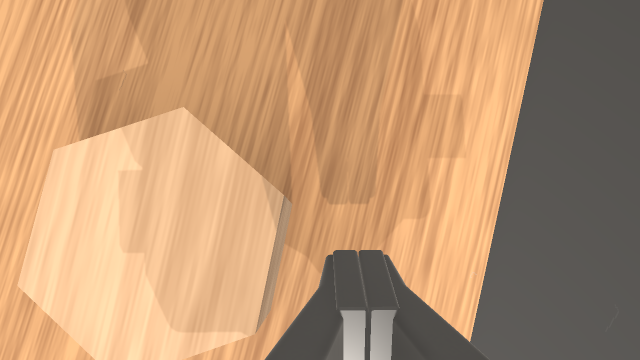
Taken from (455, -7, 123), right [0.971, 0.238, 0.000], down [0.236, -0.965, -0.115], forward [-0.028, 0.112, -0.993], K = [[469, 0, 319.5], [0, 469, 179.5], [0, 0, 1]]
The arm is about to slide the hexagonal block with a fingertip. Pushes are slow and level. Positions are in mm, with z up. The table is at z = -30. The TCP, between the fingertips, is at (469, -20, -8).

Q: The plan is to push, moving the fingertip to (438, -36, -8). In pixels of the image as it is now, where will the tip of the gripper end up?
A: (233, 323)

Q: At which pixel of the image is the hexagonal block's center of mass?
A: (174, 239)

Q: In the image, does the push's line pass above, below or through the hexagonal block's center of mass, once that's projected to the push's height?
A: Below it

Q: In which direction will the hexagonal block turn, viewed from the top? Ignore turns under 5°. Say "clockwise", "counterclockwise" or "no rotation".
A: clockwise
